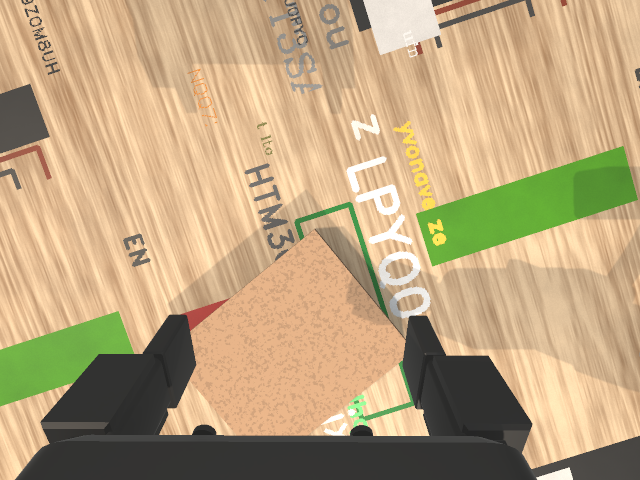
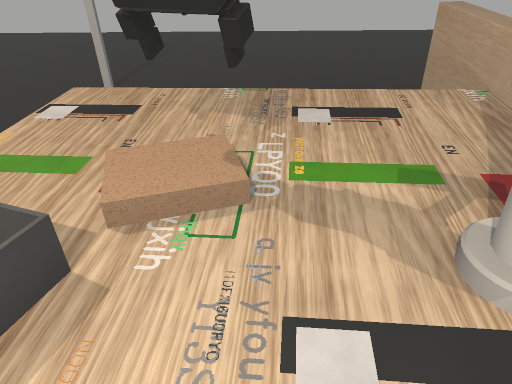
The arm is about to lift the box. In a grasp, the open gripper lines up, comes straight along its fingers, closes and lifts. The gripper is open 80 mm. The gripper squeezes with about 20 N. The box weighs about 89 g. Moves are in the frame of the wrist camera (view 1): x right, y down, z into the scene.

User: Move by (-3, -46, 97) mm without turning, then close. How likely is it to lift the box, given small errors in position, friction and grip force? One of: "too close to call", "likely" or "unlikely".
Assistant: unlikely

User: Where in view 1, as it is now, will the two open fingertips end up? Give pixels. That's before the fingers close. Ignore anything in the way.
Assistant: (244, 227) and (363, 228)

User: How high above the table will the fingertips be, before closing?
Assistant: 20 mm
